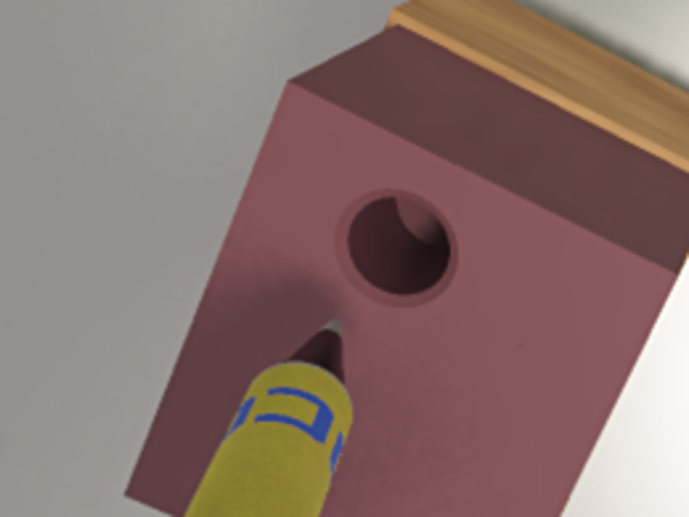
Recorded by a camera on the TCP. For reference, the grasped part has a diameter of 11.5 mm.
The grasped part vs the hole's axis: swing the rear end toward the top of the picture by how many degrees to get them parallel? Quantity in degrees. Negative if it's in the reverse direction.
+4.1
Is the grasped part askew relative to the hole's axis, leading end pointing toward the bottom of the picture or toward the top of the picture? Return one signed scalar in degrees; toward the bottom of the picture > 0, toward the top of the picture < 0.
-4.1
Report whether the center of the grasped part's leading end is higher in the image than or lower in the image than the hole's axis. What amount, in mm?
7.6 mm lower
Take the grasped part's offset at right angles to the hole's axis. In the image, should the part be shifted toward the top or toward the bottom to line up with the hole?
Toward the top
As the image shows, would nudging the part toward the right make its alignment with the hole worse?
No
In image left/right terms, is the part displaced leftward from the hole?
Yes
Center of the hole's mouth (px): (396, 249)
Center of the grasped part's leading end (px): (336, 322)
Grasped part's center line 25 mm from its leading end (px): (303, 400)
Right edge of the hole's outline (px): (447, 248)
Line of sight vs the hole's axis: 20.8 deg
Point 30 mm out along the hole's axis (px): (329, 315)
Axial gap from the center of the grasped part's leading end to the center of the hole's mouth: 6.9 mm
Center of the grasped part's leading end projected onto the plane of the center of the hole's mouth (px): (351, 306)
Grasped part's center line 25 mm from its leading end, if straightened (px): (273, 386)
